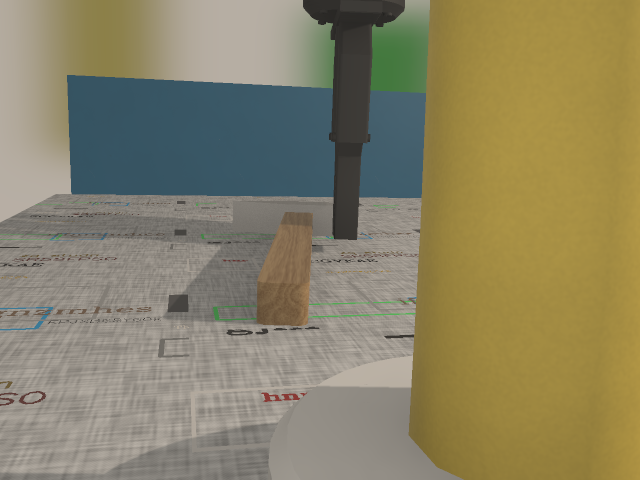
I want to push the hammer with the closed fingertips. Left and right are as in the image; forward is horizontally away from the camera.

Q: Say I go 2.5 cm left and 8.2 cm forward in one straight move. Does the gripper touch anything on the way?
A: Yes.
